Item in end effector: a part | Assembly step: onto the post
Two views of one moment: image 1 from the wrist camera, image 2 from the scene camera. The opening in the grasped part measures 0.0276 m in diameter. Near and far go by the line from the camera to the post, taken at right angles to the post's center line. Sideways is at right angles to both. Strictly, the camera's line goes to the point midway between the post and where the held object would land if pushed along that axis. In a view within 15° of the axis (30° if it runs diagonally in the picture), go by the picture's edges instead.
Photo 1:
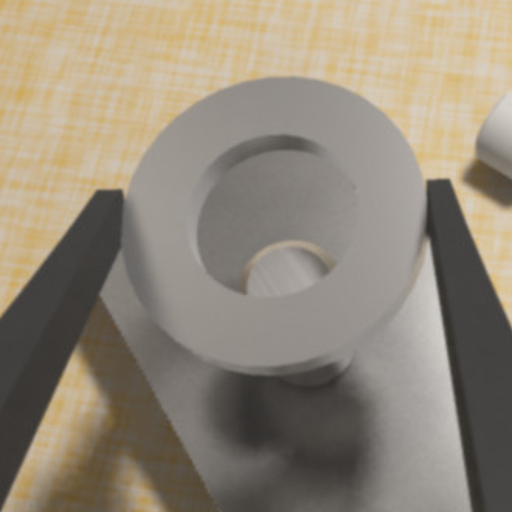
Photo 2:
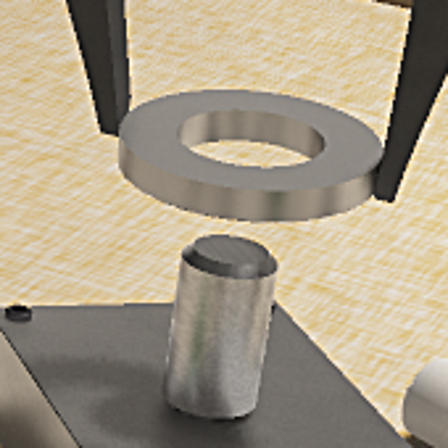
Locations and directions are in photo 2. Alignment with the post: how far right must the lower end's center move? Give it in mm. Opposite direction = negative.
-0.9

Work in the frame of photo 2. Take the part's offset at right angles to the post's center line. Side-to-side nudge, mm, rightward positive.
-0.9 mm

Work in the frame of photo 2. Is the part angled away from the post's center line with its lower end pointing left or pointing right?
Right

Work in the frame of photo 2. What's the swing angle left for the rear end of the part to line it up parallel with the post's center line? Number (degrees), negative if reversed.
-2.8

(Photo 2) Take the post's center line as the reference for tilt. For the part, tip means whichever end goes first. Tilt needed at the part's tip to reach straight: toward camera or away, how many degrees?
Toward, 3.0°

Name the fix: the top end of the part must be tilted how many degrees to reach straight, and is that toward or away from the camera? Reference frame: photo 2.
3.0 degrees away from the camera

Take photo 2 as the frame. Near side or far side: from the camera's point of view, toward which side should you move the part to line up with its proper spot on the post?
Near side

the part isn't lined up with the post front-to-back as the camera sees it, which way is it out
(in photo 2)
back, away from the camera
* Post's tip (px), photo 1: (288, 285)
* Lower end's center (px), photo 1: (279, 226)
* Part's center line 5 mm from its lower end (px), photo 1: (273, 216)
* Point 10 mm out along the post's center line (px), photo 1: (280, 263)
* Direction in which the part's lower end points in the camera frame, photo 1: [0.10, 0.39, 0.91]
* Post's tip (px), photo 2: (231, 249)
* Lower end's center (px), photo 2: (248, 169)
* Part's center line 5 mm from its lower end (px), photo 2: (250, 143)
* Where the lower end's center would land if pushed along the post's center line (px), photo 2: (237, 241)
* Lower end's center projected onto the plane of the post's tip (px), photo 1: (291, 259)
